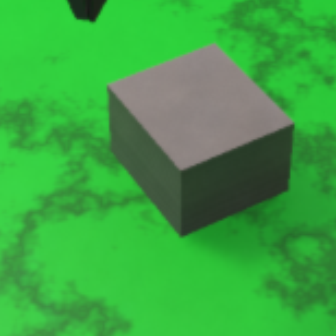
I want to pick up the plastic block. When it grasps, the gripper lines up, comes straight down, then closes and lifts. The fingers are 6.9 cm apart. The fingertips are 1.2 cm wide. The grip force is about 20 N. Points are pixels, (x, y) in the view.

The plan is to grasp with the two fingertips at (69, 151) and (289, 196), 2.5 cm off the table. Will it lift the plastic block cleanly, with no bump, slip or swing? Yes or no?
No
